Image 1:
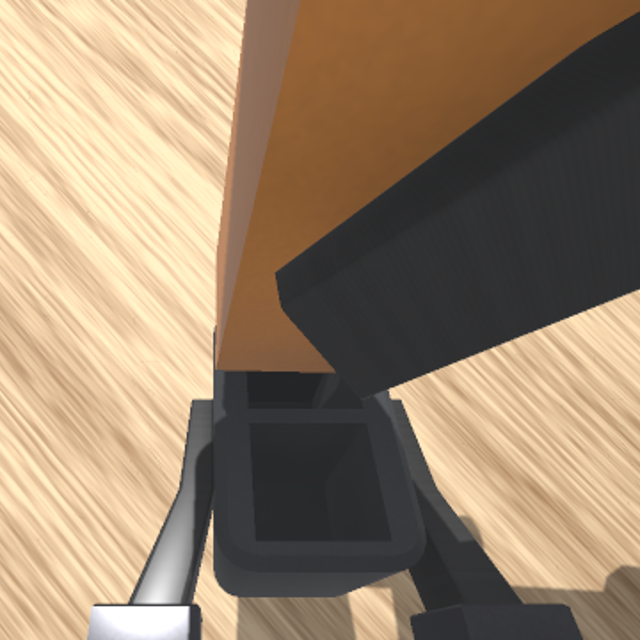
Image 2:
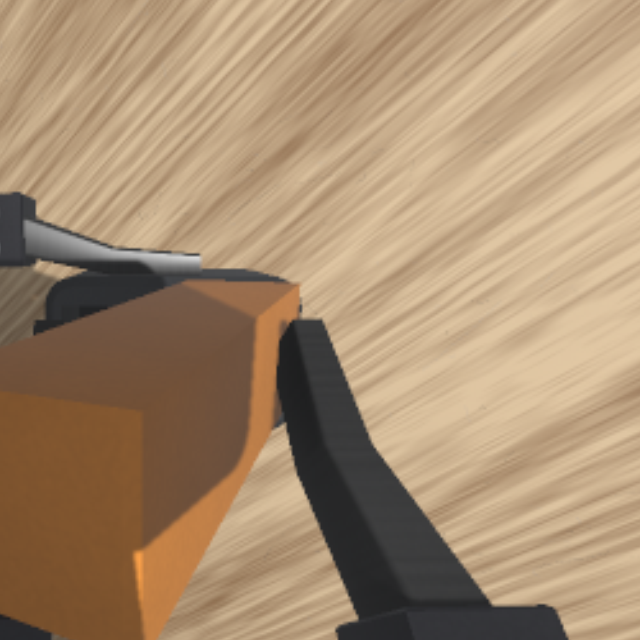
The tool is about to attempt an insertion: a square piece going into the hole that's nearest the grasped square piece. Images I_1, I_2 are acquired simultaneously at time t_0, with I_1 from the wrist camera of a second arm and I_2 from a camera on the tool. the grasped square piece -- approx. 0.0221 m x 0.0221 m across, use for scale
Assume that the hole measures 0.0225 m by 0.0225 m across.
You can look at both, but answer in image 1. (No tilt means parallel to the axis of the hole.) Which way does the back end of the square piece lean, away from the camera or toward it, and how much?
Toward the camera, 19 degrees.

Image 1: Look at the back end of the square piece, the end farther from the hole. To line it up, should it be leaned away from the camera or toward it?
Away

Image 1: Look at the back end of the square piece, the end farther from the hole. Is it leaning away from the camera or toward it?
Toward it

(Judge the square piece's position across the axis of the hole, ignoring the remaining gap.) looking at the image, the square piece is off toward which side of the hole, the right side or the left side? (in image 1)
the left side

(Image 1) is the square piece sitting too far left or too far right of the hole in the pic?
too far left

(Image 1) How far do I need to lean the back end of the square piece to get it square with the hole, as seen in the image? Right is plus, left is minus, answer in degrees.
-9°

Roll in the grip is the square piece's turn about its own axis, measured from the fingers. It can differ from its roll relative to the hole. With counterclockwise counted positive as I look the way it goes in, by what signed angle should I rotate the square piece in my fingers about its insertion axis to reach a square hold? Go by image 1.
-2°
